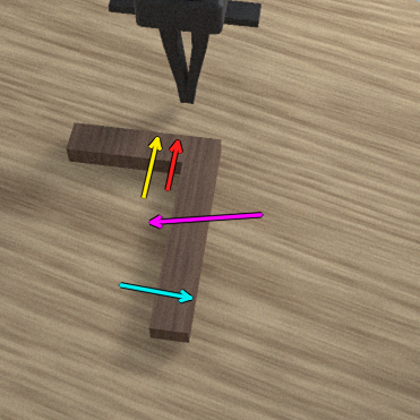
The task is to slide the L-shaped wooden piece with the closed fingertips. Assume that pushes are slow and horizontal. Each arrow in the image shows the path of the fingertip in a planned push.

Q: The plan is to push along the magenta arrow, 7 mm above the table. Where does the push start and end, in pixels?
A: From (260, 214) to (151, 222)

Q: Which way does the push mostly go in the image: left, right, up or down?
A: left

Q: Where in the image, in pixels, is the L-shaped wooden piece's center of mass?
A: (166, 200)

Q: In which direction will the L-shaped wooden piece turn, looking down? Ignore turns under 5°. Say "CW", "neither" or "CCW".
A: CW
